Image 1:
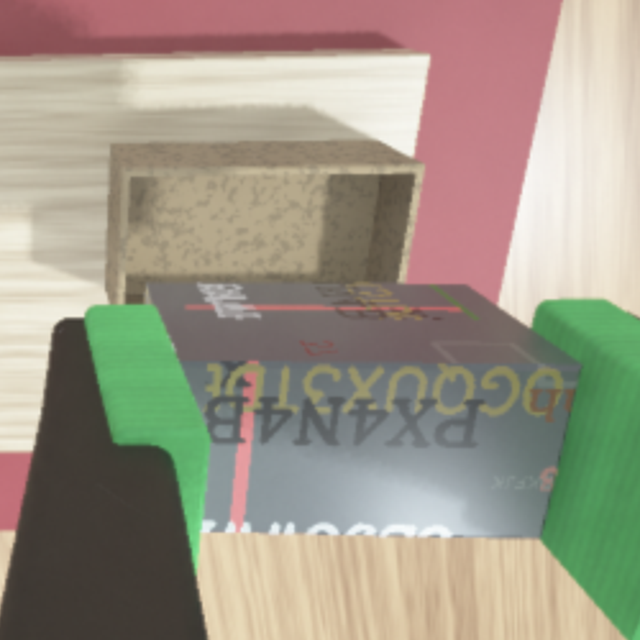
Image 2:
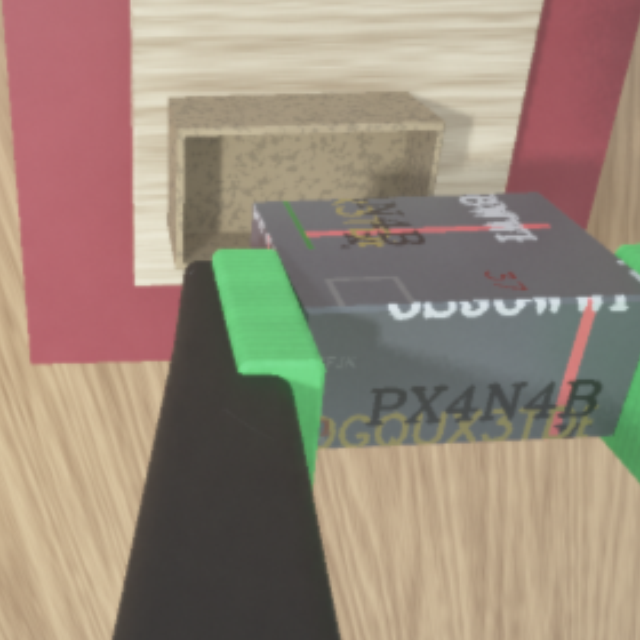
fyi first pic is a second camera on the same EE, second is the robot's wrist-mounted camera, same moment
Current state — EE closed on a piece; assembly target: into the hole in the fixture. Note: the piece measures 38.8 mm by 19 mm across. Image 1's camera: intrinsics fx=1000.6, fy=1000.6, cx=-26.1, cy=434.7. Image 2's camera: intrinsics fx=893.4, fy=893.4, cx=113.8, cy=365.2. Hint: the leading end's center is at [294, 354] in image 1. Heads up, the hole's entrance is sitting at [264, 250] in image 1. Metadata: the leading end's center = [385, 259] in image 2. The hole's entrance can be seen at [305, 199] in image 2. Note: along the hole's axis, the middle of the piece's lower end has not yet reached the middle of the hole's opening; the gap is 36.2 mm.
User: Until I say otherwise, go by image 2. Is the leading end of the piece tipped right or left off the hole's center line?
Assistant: left

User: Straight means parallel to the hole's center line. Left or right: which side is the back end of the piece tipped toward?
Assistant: Right

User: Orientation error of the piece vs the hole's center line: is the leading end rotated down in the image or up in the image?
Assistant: up

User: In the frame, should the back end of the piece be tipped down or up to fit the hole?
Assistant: up

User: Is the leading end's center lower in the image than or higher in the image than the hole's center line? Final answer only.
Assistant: higher

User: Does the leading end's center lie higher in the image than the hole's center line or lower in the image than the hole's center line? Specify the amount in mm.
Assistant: 3.8 mm higher

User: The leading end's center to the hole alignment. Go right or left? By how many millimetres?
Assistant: 3.6 mm left

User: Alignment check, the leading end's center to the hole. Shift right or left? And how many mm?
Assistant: 3.6 mm left
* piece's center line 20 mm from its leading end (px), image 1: [334, 413]
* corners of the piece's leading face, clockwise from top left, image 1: [149, 285], [459, 286], [434, 421], [142, 417]
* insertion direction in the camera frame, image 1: [0.04, -0.43, 0.90]
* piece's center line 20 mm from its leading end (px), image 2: [435, 330]
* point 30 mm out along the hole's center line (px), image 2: [345, 267]
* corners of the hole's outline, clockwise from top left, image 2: [184, 136], [438, 129], [417, 258], [182, 264]
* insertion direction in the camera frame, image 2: [-0.01, -0.50, 0.87]
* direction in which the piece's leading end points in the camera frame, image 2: [-0.05, -0.53, 0.85]
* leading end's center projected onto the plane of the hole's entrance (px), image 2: [328, 178]
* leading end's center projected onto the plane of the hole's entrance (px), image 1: [238, 273]
